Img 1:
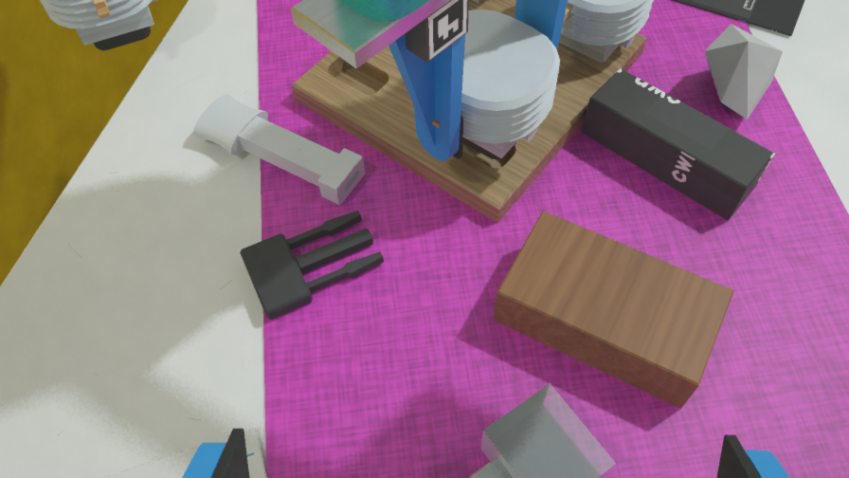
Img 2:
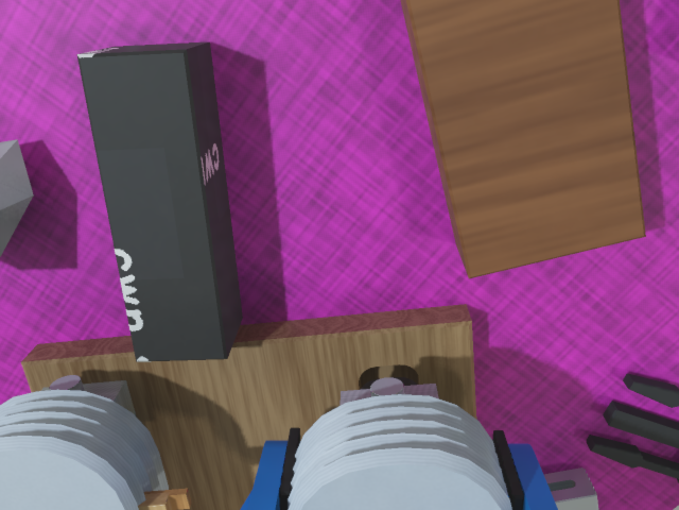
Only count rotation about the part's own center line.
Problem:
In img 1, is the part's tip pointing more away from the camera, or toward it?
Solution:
Away

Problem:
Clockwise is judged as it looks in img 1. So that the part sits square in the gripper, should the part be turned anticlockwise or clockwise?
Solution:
Clockwise

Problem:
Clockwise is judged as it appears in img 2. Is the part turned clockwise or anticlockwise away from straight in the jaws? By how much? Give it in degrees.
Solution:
Anticlockwise, 6°

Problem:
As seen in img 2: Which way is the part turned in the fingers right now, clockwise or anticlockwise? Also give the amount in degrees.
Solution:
Anticlockwise, 6°
